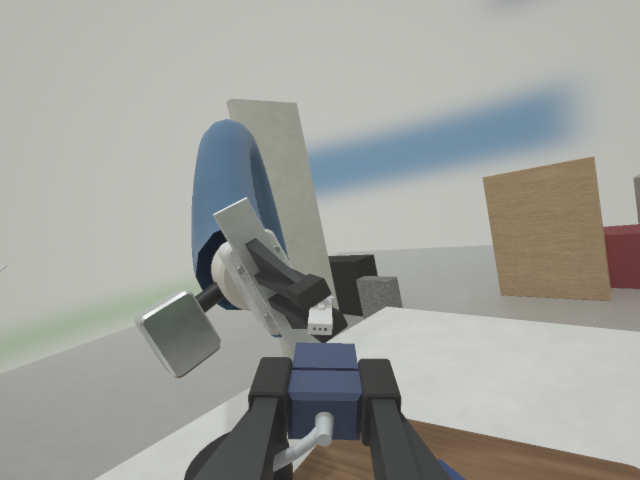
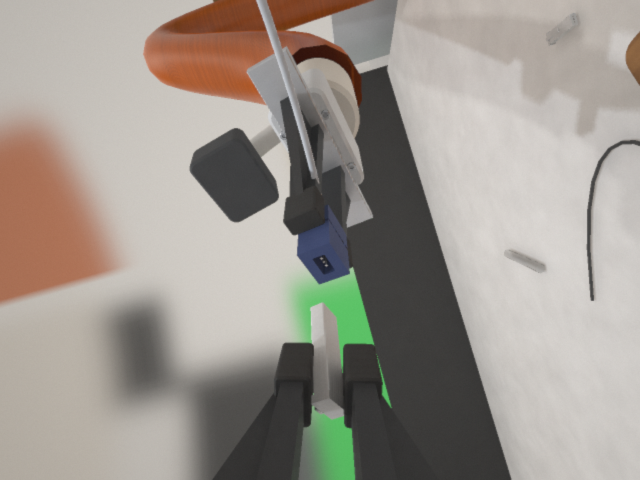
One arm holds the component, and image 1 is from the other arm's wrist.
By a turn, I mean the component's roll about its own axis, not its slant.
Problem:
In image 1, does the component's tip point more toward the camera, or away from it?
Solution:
Toward
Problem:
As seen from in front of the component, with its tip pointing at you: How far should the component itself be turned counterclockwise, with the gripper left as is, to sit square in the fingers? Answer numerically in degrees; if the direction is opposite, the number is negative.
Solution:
29
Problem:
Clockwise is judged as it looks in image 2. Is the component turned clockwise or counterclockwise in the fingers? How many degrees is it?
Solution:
Counterclockwise, 29°
